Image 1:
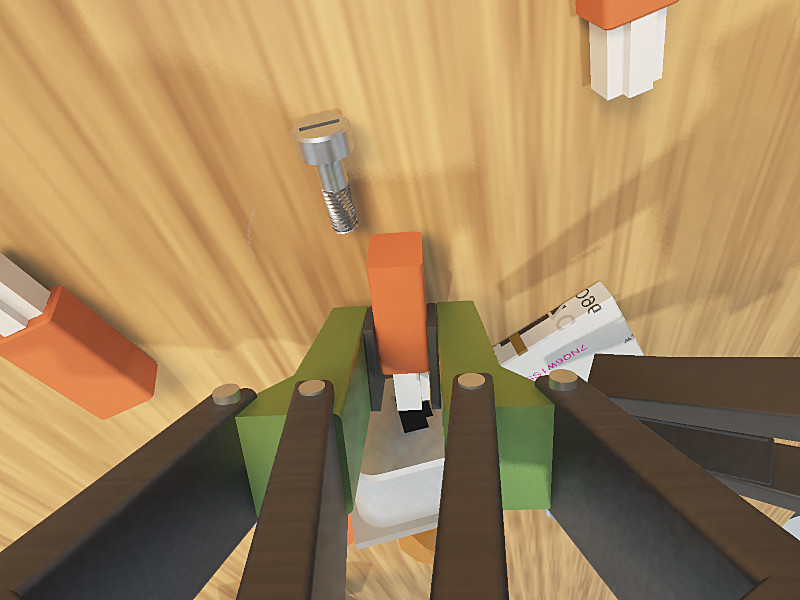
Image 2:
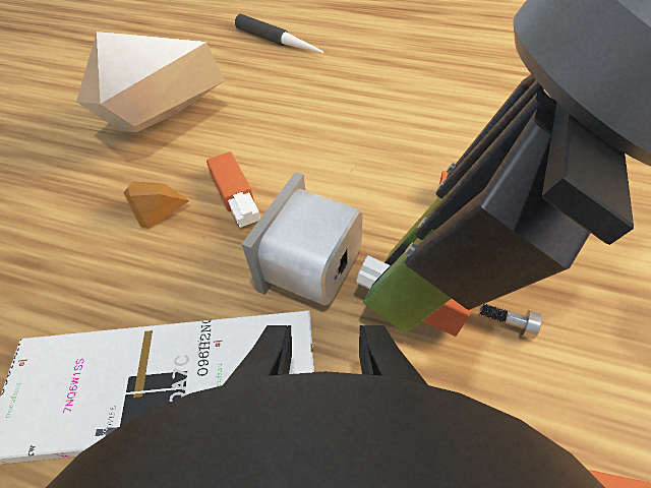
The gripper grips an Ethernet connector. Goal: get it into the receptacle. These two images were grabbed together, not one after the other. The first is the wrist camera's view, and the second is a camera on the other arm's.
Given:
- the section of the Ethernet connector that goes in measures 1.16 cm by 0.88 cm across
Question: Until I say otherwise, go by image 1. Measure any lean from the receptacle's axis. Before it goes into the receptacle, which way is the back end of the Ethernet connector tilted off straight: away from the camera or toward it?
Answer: The back end is tilted 8° away from the camera.
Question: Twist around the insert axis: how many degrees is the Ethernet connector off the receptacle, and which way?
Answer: 14°, clockwise
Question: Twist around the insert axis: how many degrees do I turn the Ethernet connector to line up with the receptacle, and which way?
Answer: 14°, counterclockwise
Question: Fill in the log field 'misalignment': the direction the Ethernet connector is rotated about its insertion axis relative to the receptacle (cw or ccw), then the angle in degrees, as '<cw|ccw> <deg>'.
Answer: cw 14
